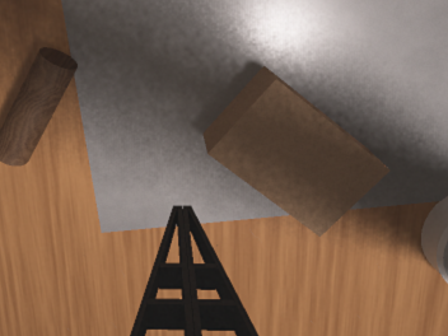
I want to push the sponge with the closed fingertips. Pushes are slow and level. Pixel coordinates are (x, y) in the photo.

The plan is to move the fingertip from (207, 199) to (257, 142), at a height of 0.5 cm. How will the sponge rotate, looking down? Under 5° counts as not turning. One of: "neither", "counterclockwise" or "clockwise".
clockwise
